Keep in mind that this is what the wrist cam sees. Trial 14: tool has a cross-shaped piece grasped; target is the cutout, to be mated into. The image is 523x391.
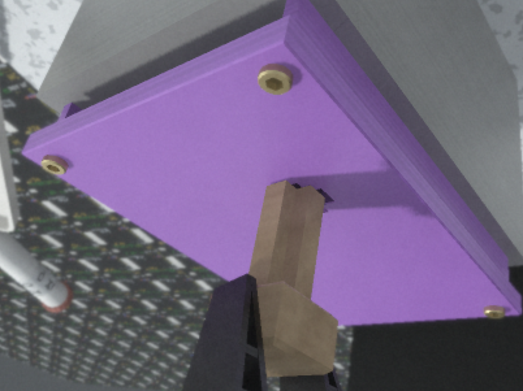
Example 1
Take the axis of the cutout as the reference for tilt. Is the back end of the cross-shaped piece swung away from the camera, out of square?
No

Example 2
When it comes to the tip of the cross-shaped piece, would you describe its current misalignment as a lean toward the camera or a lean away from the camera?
Away

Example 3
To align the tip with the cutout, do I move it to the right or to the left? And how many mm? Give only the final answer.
right, 2 mm

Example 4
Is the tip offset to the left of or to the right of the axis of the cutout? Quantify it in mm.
left, 2 mm

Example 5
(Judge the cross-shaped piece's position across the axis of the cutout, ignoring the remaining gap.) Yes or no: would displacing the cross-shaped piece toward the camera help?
No

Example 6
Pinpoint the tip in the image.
(294, 196)

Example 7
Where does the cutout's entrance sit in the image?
(302, 201)

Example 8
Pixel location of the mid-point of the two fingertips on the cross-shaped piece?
(269, 303)

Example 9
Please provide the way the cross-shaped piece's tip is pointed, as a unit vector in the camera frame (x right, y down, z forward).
[0.16, -0.83, 0.53]

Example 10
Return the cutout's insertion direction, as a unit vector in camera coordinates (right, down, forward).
[0.17, -0.85, 0.50]

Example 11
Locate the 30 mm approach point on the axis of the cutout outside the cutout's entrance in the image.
(280, 337)

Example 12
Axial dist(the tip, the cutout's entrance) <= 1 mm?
yes

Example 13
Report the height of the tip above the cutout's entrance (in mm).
0 mm

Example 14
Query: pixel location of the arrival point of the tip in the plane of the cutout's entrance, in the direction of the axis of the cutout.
(294, 195)

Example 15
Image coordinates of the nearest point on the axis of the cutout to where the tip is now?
(302, 202)

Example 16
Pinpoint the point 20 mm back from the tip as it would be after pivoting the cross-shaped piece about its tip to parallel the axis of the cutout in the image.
(278, 284)
